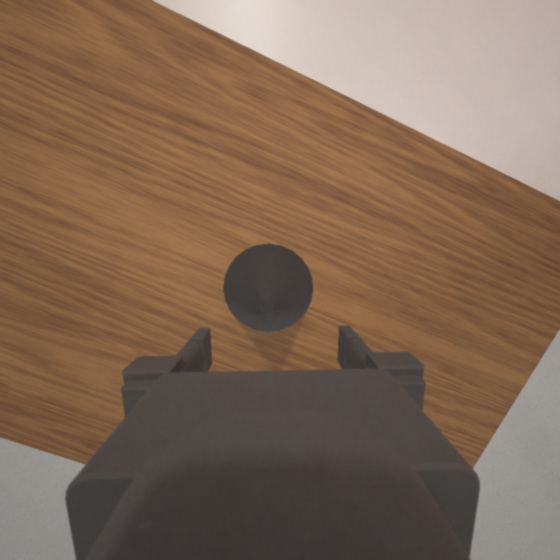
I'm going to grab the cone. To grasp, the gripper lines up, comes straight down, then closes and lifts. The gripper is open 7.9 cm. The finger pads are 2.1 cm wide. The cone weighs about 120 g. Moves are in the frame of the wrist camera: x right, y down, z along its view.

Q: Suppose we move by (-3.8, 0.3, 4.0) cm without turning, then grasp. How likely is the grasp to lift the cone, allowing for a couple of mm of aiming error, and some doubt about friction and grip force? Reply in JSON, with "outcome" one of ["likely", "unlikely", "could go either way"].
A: {"outcome": "unlikely"}

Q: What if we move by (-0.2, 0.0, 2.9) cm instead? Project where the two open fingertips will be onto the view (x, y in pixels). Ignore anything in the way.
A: (220, 335) and (326, 333)

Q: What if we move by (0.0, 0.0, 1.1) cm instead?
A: (216, 341) and (333, 339)

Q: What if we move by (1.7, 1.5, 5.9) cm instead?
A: (249, 345) and (341, 344)

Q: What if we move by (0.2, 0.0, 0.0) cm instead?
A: (215, 346) and (341, 343)

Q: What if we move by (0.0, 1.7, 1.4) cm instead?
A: (217, 364) and (332, 362)

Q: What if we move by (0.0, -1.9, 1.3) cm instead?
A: (217, 313) and (333, 311)
